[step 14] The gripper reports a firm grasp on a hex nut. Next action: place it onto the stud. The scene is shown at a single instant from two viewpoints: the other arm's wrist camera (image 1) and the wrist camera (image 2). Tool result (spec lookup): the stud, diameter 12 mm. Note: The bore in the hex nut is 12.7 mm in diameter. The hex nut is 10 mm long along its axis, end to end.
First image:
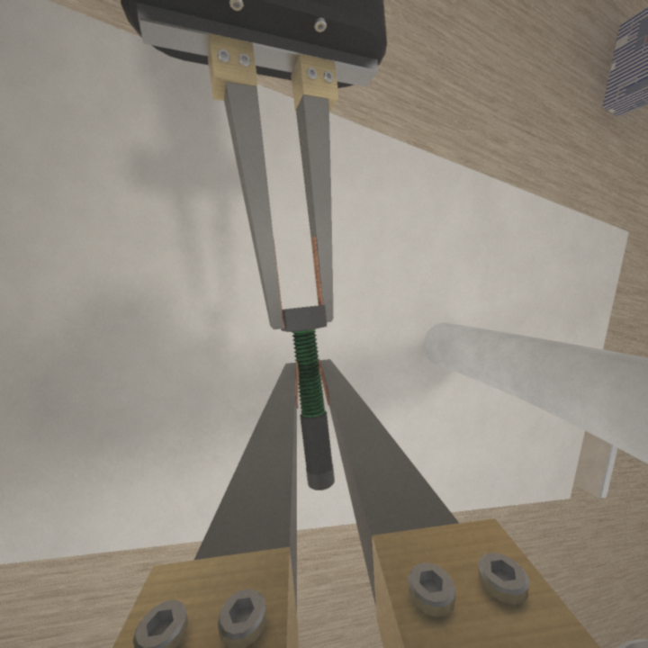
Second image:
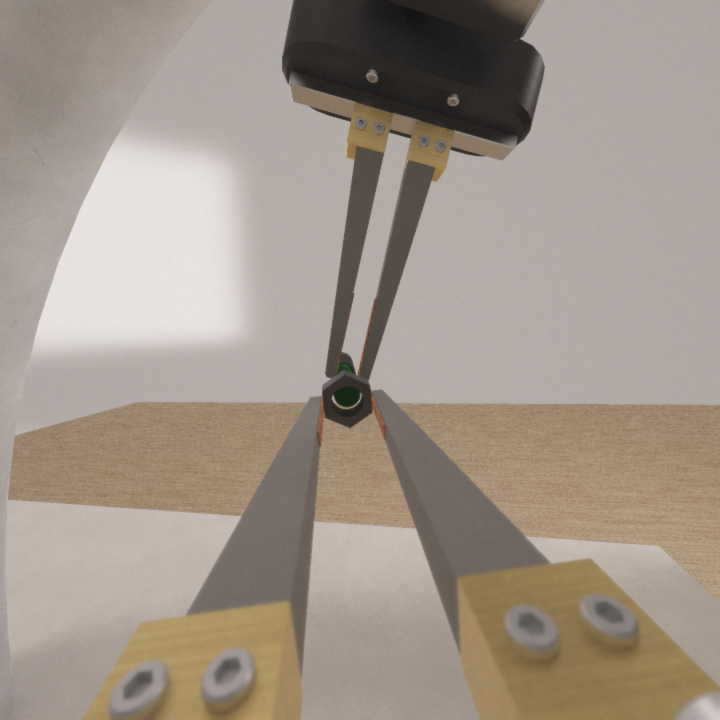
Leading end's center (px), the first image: [303, 328]
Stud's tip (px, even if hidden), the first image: [303, 329]
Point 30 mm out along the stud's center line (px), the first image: [296, 265]
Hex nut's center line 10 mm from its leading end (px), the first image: [301, 307]
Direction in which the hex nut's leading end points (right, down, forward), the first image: [0.11, 0.99, 0.07]
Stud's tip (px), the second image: [347, 394]
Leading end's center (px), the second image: [346, 394]
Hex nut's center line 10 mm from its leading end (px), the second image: [347, 401]
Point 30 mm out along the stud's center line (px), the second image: [350, 419]
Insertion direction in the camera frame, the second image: [-0.08, -0.18, 0.98]
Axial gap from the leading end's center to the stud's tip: 0.2 mm
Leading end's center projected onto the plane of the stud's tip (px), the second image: [346, 394]
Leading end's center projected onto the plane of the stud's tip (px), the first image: [304, 329]
